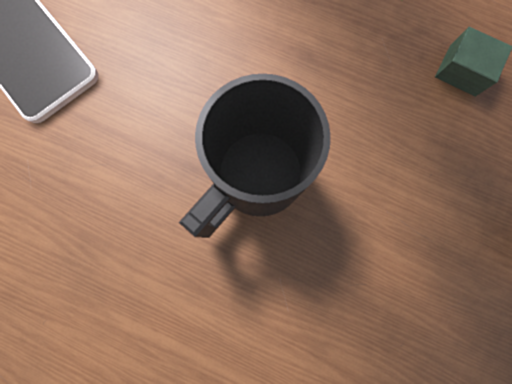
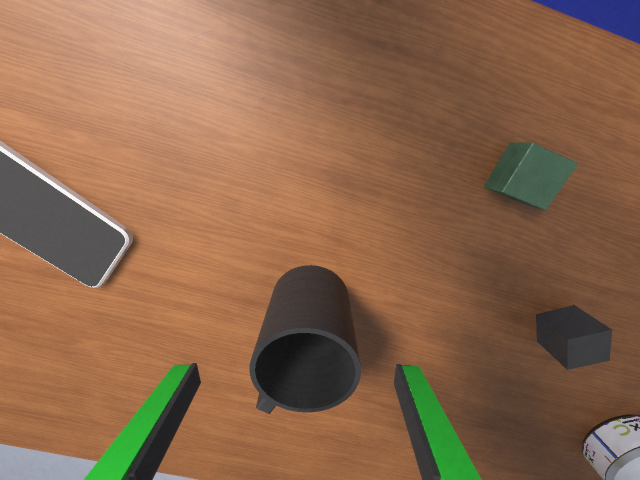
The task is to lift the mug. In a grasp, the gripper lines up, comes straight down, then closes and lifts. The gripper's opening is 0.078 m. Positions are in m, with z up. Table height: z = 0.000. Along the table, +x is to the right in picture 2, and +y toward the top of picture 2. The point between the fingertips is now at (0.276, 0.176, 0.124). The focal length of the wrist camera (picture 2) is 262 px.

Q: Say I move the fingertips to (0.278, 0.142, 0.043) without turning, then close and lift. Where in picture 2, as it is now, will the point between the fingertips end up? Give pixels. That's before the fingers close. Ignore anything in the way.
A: (310, 317)

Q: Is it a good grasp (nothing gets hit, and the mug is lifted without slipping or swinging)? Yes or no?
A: Yes

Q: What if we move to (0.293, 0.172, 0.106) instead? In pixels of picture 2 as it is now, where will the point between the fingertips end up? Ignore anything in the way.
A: (336, 346)

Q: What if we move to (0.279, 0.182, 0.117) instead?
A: (305, 348)
